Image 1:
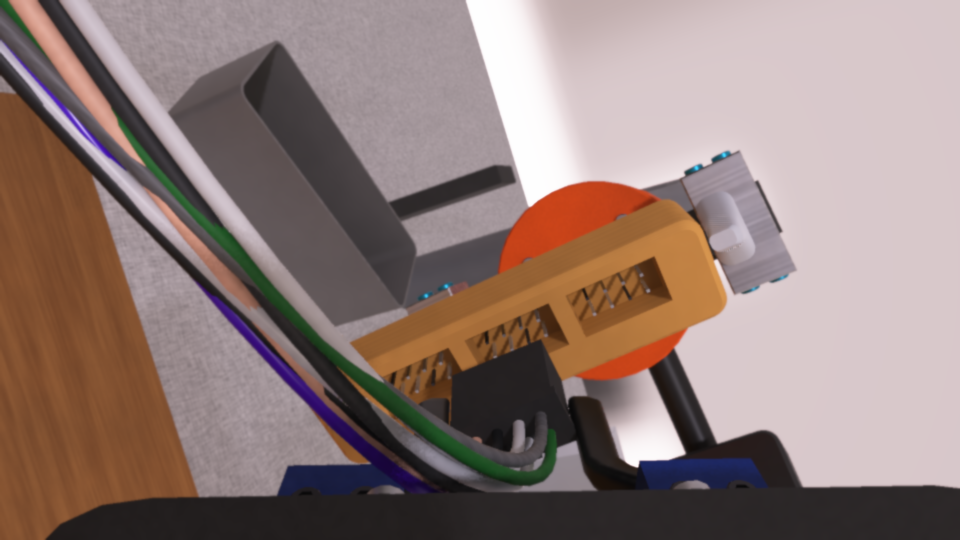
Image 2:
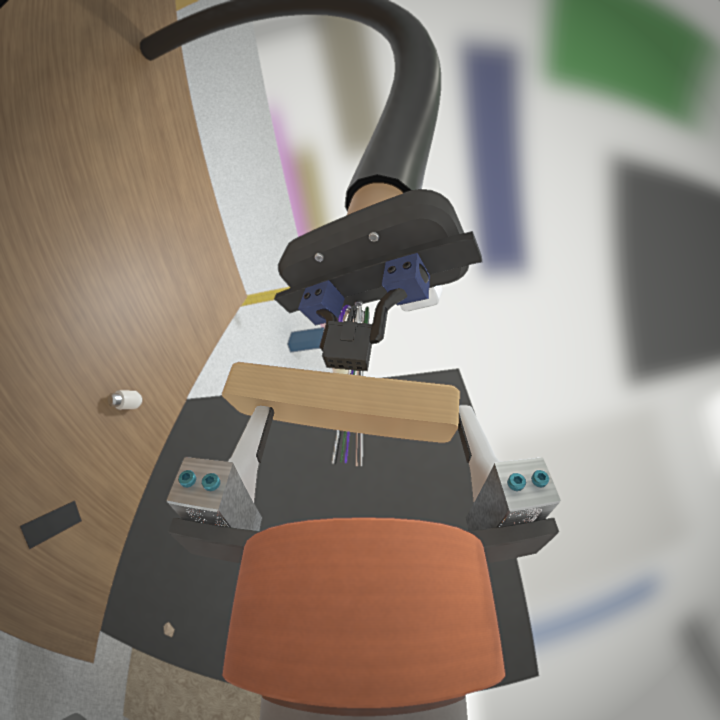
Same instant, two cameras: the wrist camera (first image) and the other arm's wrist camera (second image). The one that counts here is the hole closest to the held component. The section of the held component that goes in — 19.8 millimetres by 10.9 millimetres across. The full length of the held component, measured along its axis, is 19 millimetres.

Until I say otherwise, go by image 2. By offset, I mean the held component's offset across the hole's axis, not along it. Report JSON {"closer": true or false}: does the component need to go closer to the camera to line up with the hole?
{"closer": true}
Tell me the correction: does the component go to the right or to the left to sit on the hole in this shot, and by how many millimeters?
To the right, 3 millimeters
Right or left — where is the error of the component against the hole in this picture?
Left
